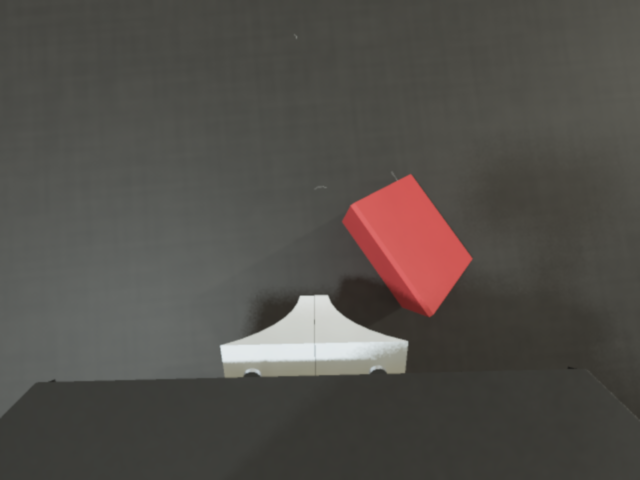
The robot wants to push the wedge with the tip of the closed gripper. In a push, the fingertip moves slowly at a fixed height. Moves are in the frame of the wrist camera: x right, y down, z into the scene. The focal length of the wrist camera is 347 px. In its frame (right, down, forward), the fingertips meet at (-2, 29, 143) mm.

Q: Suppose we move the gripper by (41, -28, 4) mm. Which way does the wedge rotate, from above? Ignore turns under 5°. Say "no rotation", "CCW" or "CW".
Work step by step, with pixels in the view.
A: The push goes from (314, 310) to (412, 242).
In the view, it goes mostly right.
The center of mass is at (403, 244). Projected to the push's height, it's at (414, 240).
The push's line passes through the center of mass.
Pushing right, through the center of mass, slides it with almost no turn.
Answer: no rotation
